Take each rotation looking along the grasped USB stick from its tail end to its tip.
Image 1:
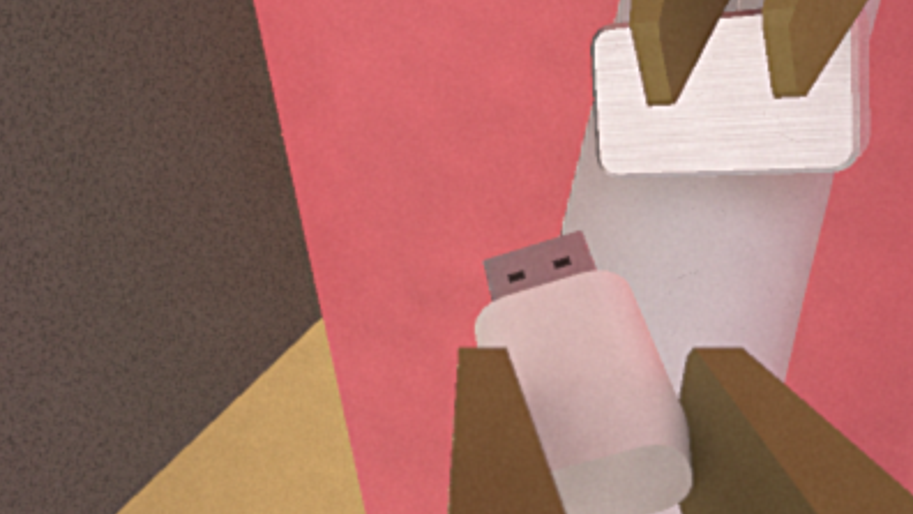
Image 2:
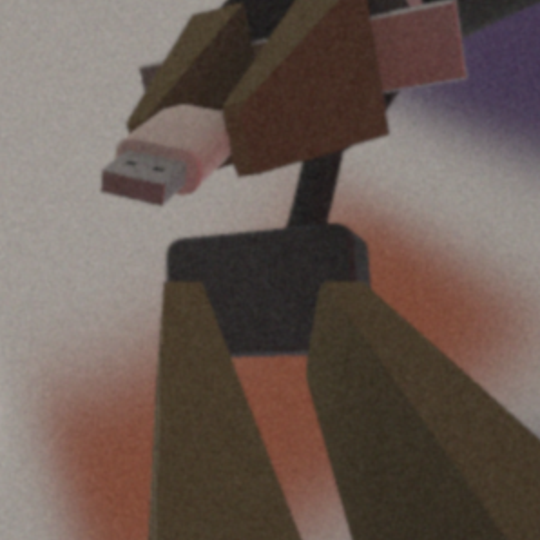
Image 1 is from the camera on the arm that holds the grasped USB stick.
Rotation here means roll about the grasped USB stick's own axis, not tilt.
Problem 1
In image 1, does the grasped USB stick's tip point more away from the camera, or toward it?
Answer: Away
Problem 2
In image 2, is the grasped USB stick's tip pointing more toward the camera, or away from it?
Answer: Toward
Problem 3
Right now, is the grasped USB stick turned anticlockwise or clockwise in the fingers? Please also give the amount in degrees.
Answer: Anticlockwise, 20°
